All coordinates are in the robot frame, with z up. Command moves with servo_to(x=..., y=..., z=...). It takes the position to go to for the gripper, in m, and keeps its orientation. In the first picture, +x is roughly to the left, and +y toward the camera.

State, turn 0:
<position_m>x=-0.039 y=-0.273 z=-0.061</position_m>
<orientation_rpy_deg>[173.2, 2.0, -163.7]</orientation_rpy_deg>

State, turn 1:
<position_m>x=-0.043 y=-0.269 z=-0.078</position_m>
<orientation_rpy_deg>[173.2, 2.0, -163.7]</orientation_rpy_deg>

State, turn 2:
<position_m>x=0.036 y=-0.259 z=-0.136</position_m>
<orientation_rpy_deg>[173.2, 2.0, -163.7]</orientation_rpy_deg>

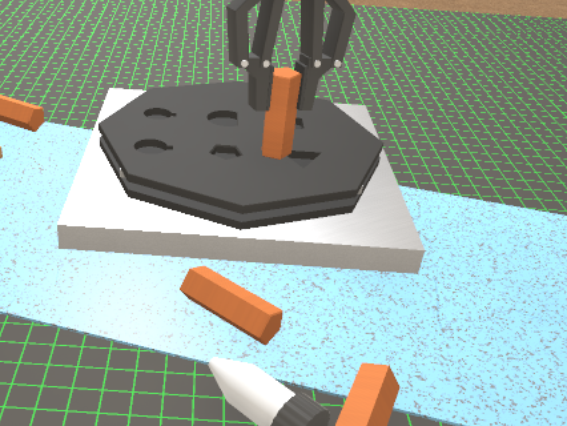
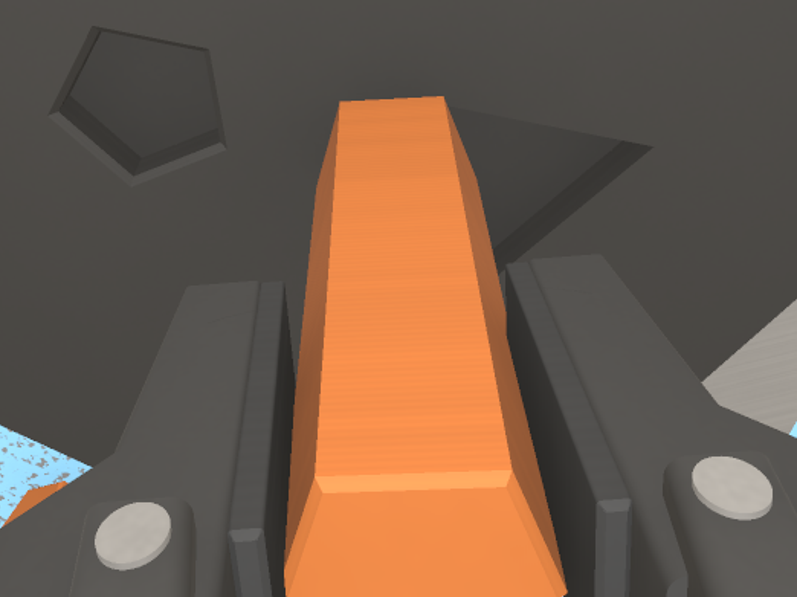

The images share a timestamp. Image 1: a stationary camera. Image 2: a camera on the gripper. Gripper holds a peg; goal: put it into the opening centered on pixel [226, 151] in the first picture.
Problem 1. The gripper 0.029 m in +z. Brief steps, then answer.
Now at x=0.036 y=-0.259 z=-0.136
Move by x=0.000 y=0.000 z=0.029
x: 0.036 + 0.000 = 0.036
y: -0.259 + 0.000 = -0.259
z: -0.136 + 0.029 = -0.107
=> servo_to(x=0.036, y=-0.259, z=-0.107)

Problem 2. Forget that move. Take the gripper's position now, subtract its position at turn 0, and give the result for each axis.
x=0.075 y=0.014 z=-0.075

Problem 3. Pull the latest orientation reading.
[173.2, 2.0, -163.7]
